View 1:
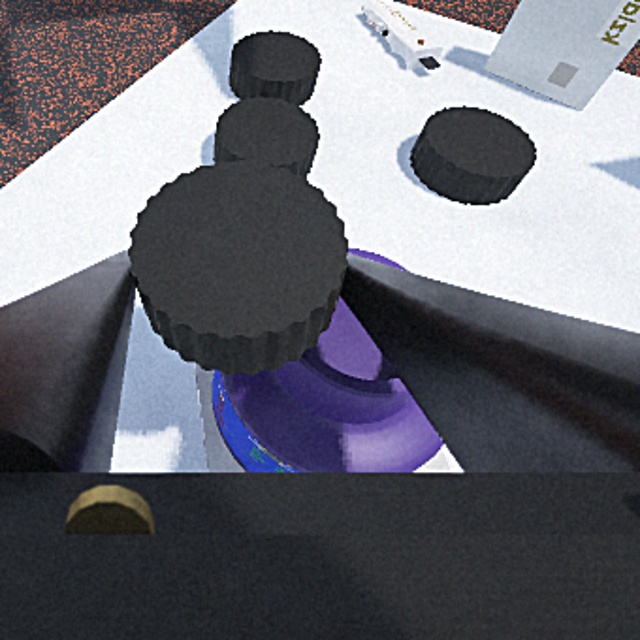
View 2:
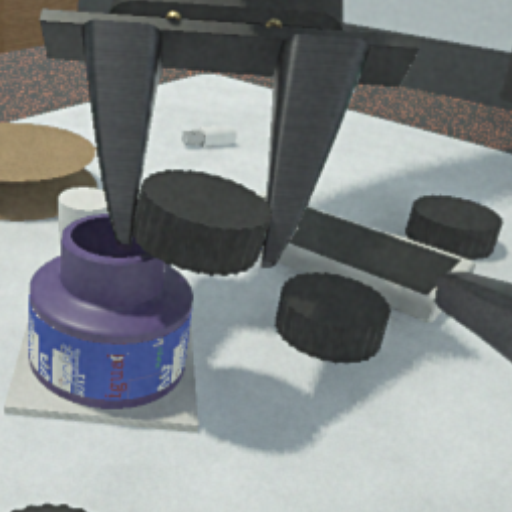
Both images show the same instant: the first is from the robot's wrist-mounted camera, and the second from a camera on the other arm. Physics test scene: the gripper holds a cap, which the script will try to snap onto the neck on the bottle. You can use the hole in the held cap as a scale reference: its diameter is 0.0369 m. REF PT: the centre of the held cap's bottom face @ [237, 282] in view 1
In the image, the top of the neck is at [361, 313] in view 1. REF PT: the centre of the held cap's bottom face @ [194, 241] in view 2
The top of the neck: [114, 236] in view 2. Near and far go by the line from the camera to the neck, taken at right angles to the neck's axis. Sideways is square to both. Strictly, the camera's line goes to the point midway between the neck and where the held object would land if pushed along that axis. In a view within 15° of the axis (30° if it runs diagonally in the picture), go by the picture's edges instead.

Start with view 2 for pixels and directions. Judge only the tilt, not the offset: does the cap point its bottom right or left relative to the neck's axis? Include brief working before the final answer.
Bottom at [194, 241]
10 mm back along its center line: [202, 213]
If it were straight, that would be at [198, 213]
The difference has a component of 4.1 px right
At about 3.25 px/mm, that's 4.1 / 3.25 = 1.3 mm
Its top leans asin(1.3 / 10) = 7° that way, so its bottom points left
So: left

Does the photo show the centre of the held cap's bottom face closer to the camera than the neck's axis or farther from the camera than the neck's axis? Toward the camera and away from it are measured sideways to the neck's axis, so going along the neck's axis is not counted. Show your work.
View 2: bottom at [194, 241], neck at [114, 236]
View 1: bottom at [237, 282], neck at [361, 313]
Let g be the gap along the axis, d the offset away from view 2's camera, and s the offset to the right in view 2
s ≈ 25.9 mm
In view 2 it looks 0.1 mm out along the axis: 0.89 g + 0.46 d - 0.03 s = 0.1
In view 1 it looks -7.4 mm out along the axis: 0.57 g - 0.62 d - 0.54 s = -7.4
Solving: g = 4.4 mm, d = -6.6 mm
So: closer
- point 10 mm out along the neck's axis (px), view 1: [376, 288]
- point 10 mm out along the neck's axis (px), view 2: [116, 209]
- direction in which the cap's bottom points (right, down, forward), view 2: [-0.16, 0.87, 0.48]
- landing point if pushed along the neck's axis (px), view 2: [192, 253]
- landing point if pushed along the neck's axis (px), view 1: [235, 292]

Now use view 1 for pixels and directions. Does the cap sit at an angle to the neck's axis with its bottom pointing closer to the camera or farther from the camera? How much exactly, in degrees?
4 deg farther

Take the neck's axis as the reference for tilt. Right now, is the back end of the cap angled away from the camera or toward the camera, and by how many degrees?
Toward the camera, 4 degrees
